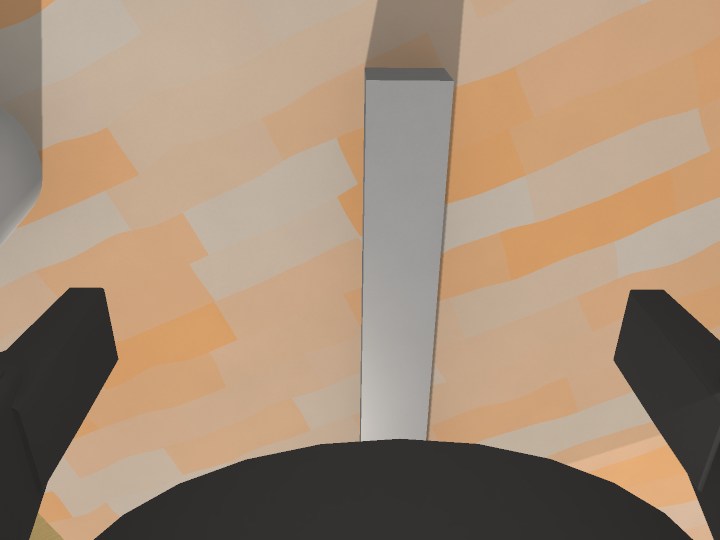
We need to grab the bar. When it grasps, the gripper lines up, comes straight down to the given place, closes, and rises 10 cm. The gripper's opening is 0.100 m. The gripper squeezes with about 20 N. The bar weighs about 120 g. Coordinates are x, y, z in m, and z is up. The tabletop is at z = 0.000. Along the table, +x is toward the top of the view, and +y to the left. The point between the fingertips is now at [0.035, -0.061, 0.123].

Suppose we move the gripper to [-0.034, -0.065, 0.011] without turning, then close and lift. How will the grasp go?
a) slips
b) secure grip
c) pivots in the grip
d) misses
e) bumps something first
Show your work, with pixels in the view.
Open fingertips: [245, 320] and [491, 321]
Their height above the table: 0.011 m
Way in: clear.
The fingers overlap it by 0.012 m from their tips.
Width at the pads: 0.027 m
Once gripped, the pads press on it head-on.
Weight: about 120 g
Center of mass: [395, 336], 0.007 m horizontally from the middle of where it's gripped
The pads can hold that.
Answer: b

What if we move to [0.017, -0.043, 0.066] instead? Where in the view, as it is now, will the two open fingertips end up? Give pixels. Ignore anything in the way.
[125, 273] and [471, 274]

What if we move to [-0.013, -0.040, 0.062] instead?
[137, 348] and [452, 349]

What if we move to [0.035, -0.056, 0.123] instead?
[85, 325] and [596, 326]
